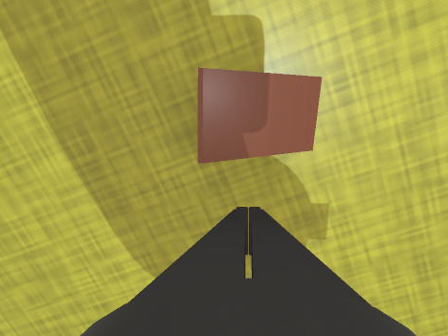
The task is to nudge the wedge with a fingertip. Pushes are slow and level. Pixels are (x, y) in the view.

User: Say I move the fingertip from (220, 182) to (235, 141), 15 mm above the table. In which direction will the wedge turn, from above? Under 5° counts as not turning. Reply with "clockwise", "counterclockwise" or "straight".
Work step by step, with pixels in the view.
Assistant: In the view, it goes mostly up.
The center of mass is at (248, 113).
The push's line passes through the center of mass.
Pushing up, through the center of mass, slides it with almost no turn.
Answer: straight
